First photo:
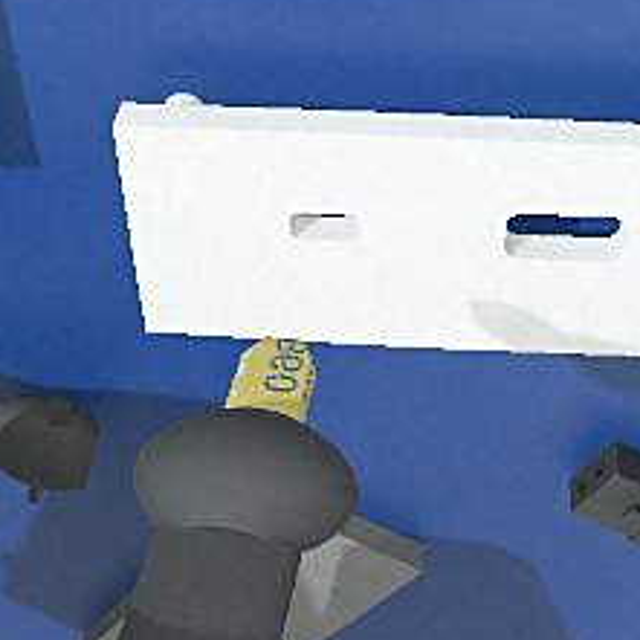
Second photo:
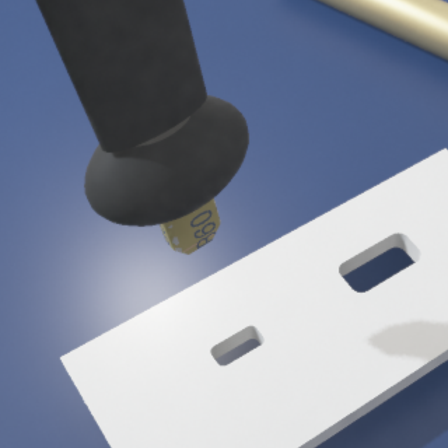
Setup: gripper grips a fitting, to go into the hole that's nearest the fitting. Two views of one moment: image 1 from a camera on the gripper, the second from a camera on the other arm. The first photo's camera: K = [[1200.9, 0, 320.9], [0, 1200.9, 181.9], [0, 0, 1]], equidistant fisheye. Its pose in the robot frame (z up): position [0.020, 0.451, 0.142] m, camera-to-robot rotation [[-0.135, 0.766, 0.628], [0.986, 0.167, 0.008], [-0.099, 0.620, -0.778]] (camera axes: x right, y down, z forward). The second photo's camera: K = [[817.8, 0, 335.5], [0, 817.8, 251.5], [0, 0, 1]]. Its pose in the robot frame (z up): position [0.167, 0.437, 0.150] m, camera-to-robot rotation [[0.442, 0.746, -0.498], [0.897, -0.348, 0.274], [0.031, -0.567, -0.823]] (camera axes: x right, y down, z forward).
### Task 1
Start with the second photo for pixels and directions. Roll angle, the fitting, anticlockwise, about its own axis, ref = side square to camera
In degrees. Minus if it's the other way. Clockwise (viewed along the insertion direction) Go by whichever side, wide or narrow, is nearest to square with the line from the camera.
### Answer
16.0
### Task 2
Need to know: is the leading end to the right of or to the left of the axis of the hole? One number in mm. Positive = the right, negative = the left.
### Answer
-3.2
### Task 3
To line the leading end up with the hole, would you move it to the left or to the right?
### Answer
right
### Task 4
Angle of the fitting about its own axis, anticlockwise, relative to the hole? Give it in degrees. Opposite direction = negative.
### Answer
1.3
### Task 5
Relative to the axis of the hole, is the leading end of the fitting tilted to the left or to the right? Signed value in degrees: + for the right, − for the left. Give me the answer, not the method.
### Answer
4.6
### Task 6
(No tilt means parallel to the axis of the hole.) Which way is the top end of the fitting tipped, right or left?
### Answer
It's tipped left.
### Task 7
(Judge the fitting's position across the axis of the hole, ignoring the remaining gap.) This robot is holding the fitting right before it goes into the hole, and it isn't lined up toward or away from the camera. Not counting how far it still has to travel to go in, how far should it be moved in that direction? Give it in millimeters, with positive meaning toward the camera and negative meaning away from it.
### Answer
+3.6 mm
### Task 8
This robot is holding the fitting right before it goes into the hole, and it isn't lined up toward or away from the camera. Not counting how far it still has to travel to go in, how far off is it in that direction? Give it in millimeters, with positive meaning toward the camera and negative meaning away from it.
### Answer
-3.6 mm
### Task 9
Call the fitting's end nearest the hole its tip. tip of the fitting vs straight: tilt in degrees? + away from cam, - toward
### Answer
+1.6°
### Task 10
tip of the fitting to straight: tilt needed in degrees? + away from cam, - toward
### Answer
-1.6°
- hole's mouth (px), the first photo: [324, 227]
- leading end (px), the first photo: [285, 344]
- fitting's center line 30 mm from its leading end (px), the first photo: [209, 603]
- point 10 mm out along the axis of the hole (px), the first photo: [315, 287]
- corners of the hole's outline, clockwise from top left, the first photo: [288, 212], [360, 215], [360, 242], [289, 238]
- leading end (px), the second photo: [197, 243]
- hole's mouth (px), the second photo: [237, 345]
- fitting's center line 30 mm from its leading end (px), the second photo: [142, 82]
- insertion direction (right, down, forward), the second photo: [-0.03, 0.57, 0.82]
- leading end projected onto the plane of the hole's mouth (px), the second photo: [213, 328]
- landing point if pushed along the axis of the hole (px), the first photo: [310, 195]
